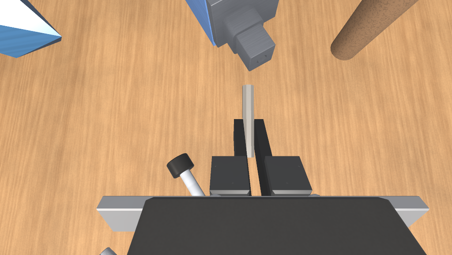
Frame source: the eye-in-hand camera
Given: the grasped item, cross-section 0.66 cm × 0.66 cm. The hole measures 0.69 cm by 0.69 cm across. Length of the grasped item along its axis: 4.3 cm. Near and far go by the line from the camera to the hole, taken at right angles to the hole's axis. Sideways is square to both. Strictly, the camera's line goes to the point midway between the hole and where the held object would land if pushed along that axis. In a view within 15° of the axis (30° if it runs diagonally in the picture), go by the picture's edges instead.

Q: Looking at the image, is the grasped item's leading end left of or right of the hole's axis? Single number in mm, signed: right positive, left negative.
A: -16
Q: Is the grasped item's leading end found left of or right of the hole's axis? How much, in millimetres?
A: 16 mm left
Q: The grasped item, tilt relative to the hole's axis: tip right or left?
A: right
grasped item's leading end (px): (247, 86)
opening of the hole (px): (261, 59)
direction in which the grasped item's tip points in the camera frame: [0.00, -1.00, 0.05]
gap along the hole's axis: 11 mm
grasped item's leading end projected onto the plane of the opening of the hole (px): (238, 71)
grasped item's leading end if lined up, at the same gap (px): (271, 73)
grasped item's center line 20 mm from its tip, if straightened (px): (265, 113)
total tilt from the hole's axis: 31°
